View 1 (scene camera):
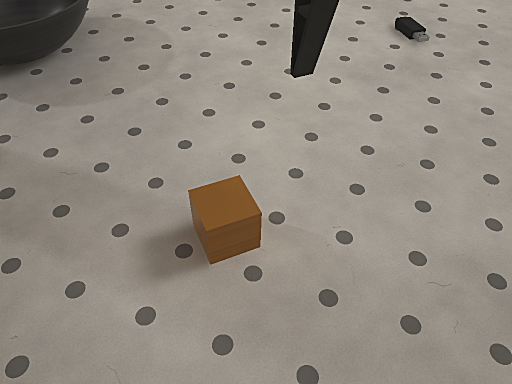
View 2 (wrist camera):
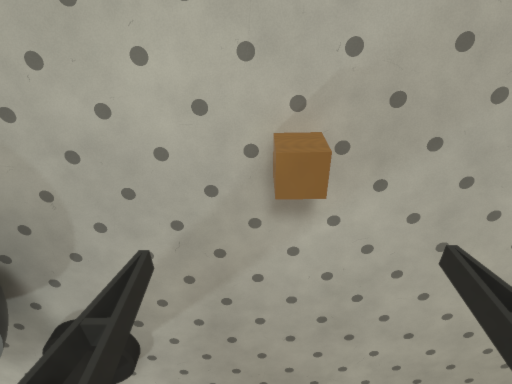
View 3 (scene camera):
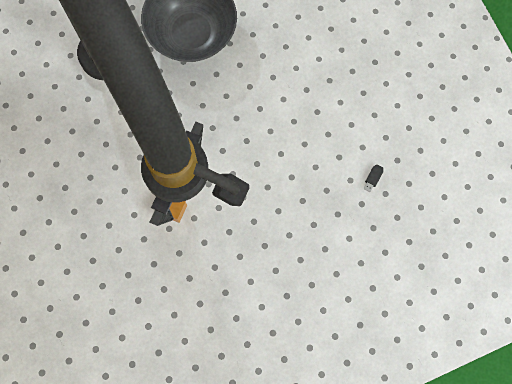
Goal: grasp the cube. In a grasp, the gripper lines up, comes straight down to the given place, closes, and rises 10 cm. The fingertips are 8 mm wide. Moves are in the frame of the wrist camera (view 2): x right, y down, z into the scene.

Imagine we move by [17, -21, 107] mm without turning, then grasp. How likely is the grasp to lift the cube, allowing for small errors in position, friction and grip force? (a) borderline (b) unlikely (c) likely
a

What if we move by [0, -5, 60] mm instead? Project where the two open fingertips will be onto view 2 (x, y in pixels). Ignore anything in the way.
[193, 222] and [366, 219]

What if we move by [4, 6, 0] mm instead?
[163, 280] and [454, 276]
